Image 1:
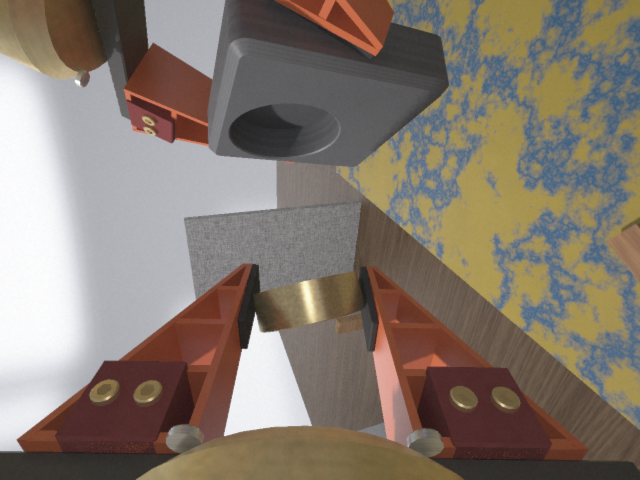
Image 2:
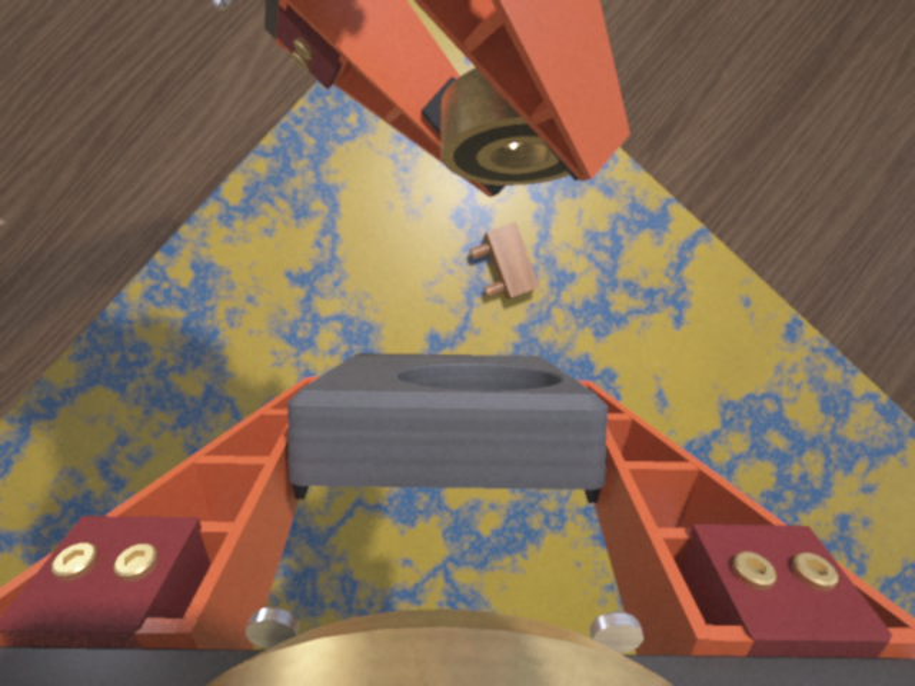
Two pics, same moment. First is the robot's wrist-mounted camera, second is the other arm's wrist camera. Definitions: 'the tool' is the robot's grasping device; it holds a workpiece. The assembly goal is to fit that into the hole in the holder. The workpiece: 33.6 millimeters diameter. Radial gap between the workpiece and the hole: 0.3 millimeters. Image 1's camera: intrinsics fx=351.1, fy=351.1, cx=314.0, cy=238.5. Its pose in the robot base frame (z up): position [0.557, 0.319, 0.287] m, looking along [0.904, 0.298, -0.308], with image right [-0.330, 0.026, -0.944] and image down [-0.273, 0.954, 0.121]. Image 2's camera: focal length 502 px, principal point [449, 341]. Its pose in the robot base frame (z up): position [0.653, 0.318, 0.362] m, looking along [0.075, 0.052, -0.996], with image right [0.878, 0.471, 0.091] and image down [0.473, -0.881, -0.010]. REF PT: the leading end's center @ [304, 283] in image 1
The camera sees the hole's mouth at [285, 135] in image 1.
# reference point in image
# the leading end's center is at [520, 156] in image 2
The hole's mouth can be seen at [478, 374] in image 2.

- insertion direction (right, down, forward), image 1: [-0.08, -0.98, 0.19]
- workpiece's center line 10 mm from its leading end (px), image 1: [311, 314]
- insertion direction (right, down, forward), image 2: [-0.01, 1.00, 0.09]
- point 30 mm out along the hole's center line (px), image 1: [291, 227]
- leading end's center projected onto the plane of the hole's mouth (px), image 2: [514, 370]
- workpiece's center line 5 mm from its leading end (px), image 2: [519, 133]
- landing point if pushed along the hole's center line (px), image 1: [295, 148]
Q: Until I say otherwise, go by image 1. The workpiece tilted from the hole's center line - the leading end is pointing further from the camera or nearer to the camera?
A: nearer
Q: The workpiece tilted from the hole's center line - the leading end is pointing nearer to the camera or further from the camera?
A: nearer
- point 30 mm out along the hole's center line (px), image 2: [481, 229]
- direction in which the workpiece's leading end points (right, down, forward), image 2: [0.00, 1.00, -0.06]
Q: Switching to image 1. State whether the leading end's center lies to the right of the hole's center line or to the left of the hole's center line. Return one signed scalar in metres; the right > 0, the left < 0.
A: 0.0028
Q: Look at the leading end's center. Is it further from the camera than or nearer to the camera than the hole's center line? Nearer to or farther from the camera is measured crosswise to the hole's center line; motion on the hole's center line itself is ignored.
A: further
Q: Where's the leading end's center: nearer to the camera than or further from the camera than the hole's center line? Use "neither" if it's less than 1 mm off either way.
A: further
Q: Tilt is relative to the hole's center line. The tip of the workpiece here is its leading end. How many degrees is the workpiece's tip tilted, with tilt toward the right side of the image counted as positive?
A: -8°
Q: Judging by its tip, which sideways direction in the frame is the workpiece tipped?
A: Left
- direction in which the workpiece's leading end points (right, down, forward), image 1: [-0.22, -0.96, 0.15]
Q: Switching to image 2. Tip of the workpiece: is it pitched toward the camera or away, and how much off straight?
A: Toward, 9°
